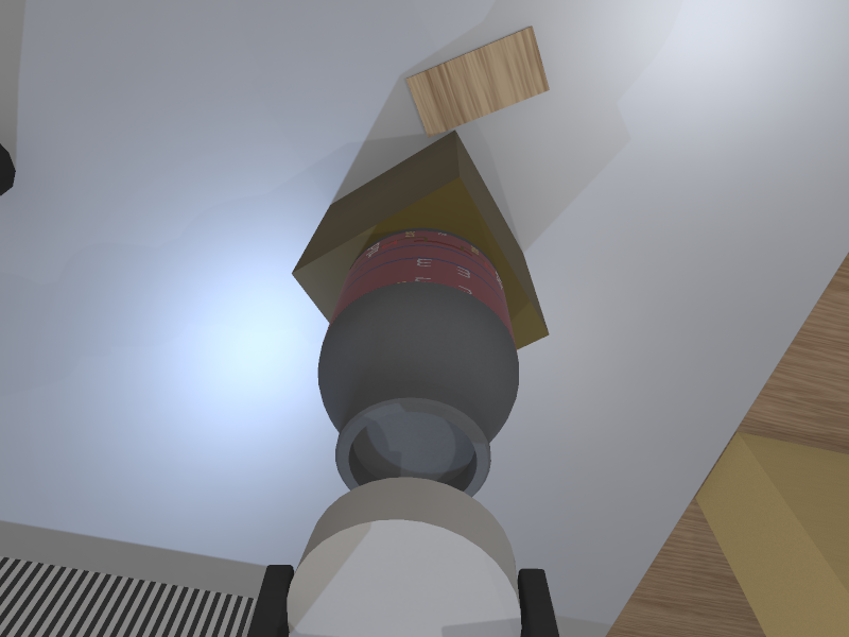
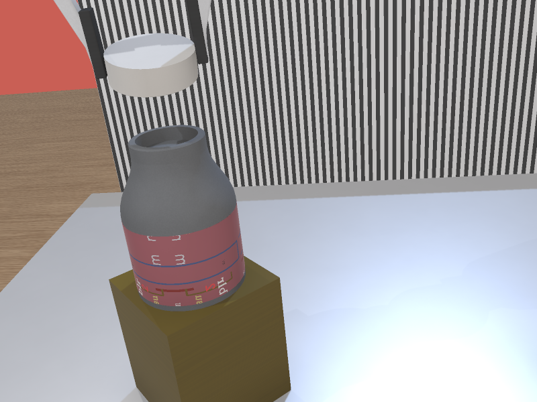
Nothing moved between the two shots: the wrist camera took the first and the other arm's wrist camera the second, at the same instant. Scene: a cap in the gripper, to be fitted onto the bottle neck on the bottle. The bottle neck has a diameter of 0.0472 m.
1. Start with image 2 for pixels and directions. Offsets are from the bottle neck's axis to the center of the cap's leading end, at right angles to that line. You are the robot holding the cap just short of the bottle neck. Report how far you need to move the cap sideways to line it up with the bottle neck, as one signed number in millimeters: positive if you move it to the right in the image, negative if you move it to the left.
+1 mm

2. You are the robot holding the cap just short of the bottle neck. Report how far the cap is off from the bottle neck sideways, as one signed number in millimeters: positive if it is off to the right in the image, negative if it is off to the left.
-1 mm

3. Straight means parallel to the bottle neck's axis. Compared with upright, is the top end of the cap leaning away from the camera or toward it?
toward

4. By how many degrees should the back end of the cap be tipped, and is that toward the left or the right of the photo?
2°, toward the left.

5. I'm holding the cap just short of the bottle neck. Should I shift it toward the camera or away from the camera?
I should shift it toward the camera.
